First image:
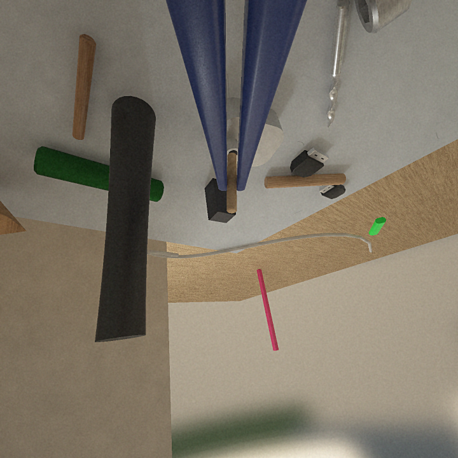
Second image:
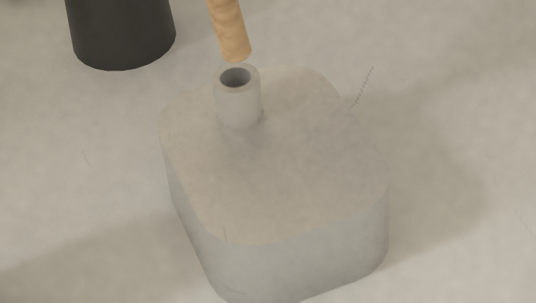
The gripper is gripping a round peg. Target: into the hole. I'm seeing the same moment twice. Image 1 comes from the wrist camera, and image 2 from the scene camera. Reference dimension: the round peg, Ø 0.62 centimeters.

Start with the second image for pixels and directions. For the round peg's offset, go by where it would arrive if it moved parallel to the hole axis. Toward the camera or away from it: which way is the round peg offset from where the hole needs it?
Away

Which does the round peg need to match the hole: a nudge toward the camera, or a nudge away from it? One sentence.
It needs a nudge toward the camera.

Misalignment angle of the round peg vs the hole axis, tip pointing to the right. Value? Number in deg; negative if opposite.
8

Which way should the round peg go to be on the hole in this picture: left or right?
left

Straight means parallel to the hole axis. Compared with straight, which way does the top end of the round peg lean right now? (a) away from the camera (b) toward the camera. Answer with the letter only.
a

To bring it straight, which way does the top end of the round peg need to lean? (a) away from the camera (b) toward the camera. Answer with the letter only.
b
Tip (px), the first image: (231, 155)
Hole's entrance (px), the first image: (233, 153)
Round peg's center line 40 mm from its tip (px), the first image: (231, 207)
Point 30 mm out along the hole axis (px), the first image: (240, 188)
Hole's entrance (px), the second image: (235, 77)
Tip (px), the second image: (237, 55)
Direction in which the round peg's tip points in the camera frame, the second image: [0.22, 0.76, 0.62]
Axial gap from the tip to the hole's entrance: 3.6 mm
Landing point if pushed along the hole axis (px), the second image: (239, 69)
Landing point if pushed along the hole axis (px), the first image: (231, 151)
